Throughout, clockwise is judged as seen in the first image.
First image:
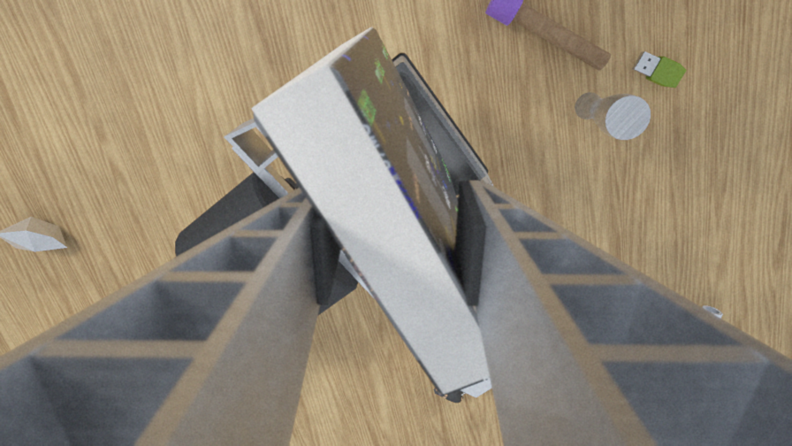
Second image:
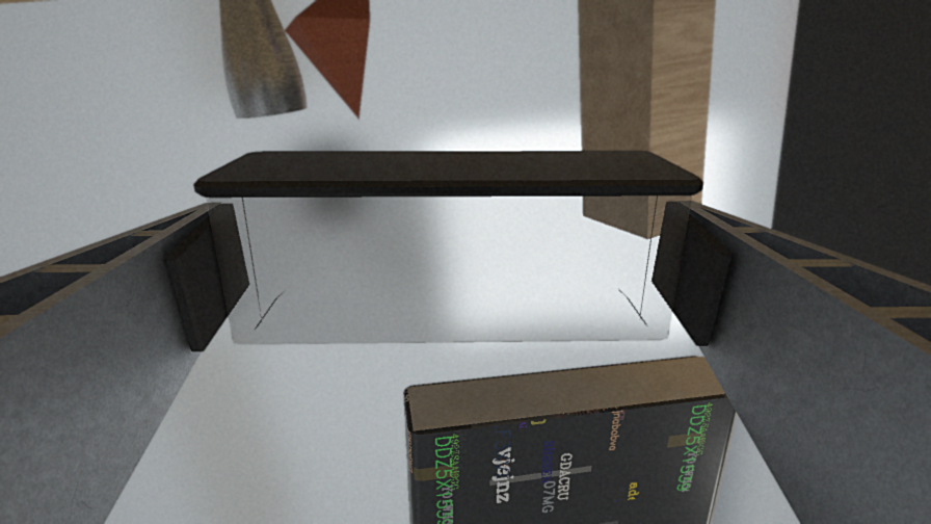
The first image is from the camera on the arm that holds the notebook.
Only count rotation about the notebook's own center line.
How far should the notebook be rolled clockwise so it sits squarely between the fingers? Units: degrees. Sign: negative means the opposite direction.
29

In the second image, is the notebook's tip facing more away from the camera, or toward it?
toward
